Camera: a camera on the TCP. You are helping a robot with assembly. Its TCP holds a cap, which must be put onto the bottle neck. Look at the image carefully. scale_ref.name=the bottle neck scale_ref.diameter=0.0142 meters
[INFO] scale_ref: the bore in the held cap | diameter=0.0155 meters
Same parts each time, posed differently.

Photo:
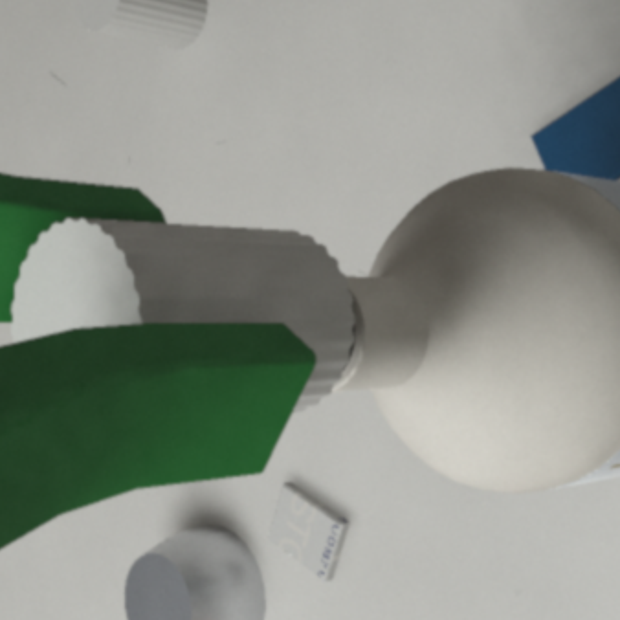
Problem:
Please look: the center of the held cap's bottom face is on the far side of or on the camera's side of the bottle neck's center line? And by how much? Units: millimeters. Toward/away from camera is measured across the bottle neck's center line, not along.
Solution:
0 mm
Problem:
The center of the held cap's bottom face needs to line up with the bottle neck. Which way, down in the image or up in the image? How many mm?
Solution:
Down, 2 mm
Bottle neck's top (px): (318, 334)

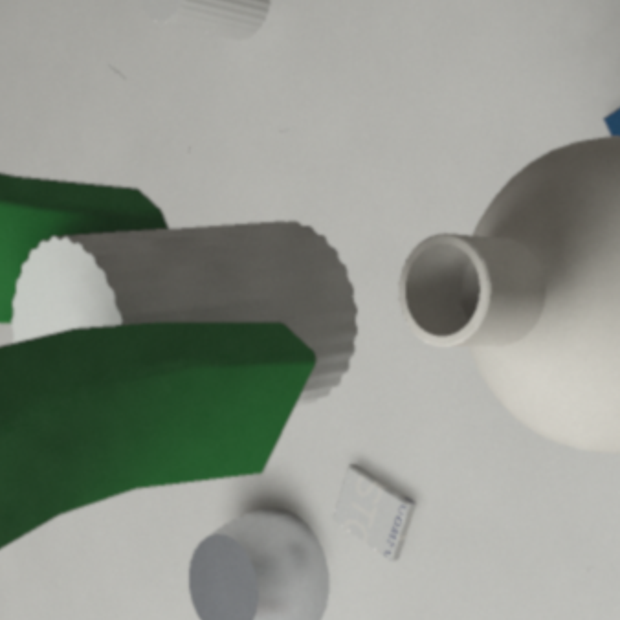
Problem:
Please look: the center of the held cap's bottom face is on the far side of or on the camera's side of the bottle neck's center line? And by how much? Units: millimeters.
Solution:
Far side, 6 mm
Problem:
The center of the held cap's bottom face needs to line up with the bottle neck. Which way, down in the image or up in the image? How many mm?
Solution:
Up, 3 mm
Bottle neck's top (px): (441, 290)

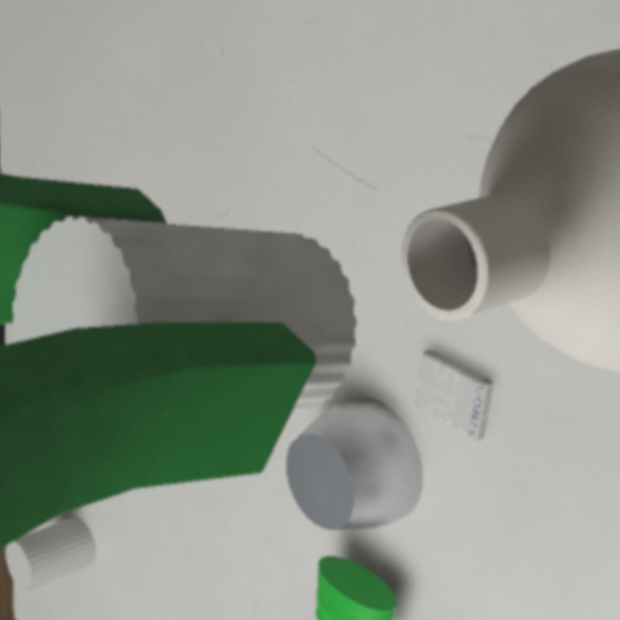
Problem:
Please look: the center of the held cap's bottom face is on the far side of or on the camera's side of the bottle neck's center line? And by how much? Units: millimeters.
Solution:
Far side, 5 mm
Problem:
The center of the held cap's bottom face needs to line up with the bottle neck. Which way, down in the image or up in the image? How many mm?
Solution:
Up, 2 mm
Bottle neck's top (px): (441, 265)

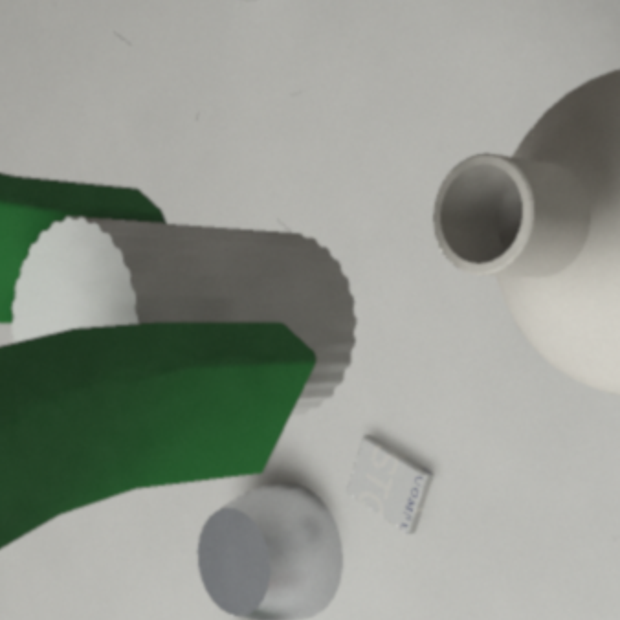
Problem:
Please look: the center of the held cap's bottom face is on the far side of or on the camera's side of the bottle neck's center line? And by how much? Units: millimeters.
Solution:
Far side, 15 mm
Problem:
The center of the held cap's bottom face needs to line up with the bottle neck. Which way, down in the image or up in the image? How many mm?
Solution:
Up, 14 mm
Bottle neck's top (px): (480, 214)

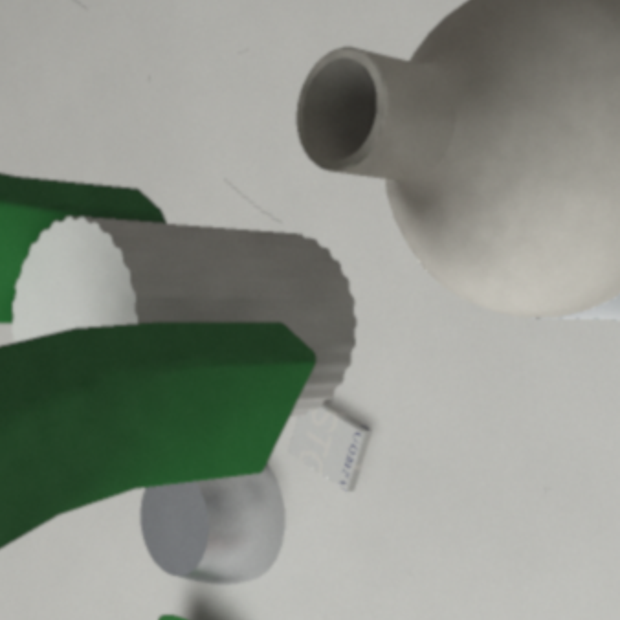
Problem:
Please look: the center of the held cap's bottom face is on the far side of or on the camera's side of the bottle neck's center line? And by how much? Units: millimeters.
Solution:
Far side, 3 mm
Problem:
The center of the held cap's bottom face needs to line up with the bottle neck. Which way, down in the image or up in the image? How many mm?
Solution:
Up, 25 mm
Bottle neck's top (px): (338, 109)

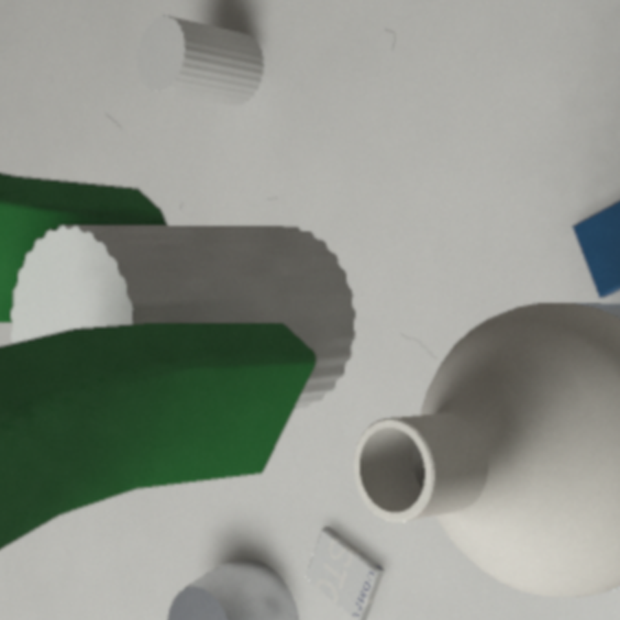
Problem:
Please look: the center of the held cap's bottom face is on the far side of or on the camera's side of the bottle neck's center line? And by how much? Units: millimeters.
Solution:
Camera's side, 8 mm
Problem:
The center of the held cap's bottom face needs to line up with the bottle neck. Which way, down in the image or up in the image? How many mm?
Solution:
Down, 20 mm
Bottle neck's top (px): (391, 470)

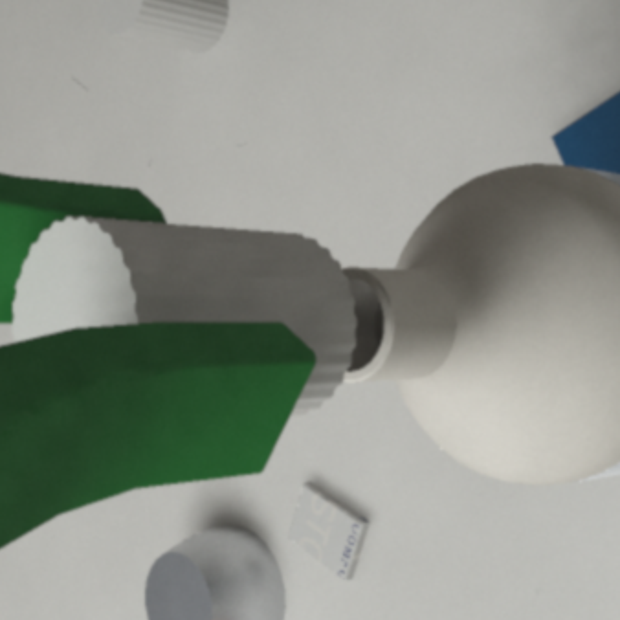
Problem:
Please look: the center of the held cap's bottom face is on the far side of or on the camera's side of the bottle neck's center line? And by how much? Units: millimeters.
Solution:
0 mm
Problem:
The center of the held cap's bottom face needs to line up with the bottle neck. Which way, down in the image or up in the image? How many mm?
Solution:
0 mm
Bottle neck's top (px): (348, 324)

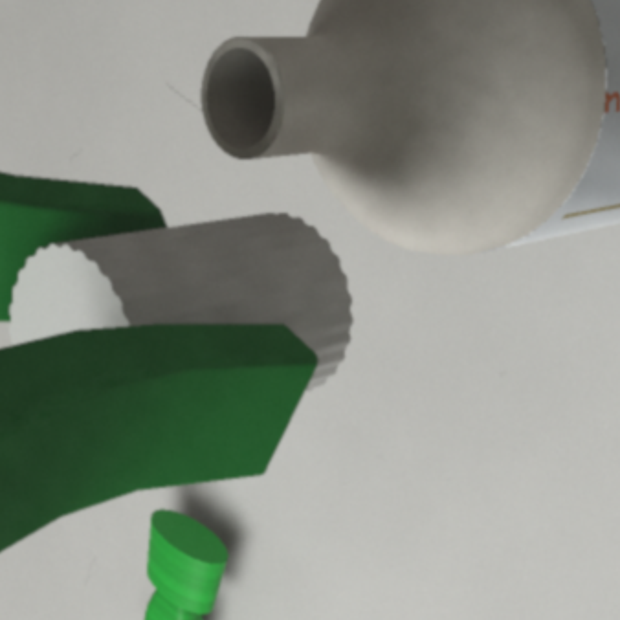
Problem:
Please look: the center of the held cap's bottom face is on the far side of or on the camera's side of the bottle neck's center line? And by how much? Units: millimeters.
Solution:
Camera's side, 3 mm
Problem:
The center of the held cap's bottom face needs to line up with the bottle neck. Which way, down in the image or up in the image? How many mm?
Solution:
Up, 24 mm
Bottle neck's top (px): (239, 98)
